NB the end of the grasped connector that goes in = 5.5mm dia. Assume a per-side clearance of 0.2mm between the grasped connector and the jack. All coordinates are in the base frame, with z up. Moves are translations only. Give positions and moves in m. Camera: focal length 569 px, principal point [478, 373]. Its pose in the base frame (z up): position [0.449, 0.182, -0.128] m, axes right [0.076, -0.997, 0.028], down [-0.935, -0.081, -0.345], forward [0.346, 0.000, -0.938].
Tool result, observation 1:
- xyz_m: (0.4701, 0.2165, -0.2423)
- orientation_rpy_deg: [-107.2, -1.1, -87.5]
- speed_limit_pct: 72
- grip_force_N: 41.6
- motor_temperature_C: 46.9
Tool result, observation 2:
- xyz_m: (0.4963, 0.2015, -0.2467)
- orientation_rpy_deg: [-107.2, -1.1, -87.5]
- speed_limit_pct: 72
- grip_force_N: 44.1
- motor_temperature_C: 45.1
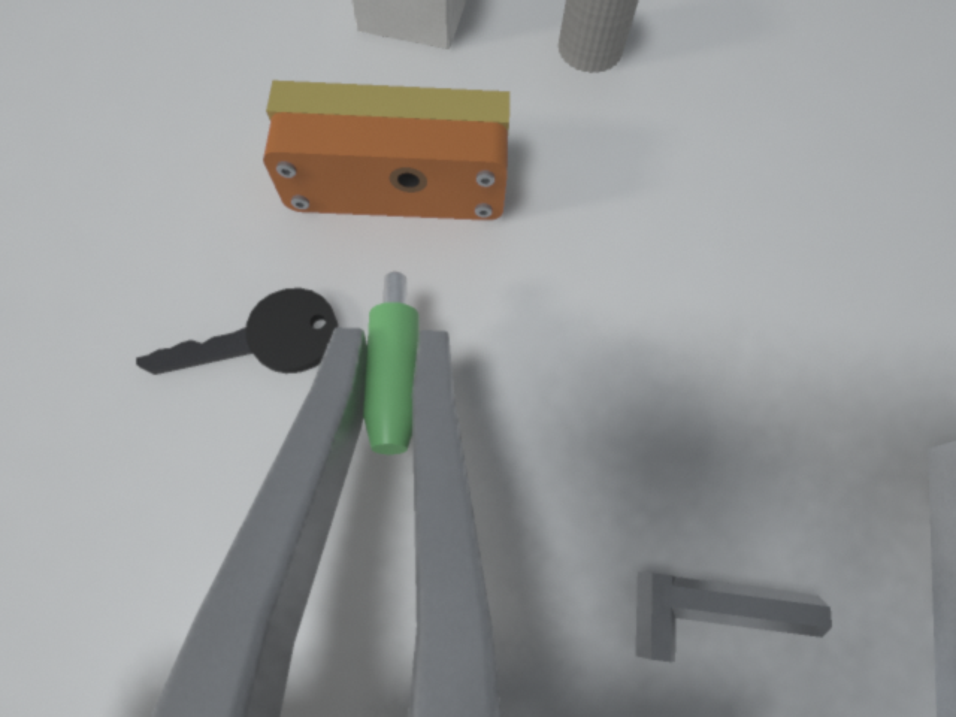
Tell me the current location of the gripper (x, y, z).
(0.4963, 0.2015, -0.2467)
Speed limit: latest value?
72%
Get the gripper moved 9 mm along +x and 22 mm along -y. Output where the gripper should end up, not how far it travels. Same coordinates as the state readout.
(0.5053, 0.1795, -0.2467)
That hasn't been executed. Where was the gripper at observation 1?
(0.4701, 0.2165, -0.2423)
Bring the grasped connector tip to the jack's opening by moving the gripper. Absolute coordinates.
(0.5252, 0.2019, -0.2475)
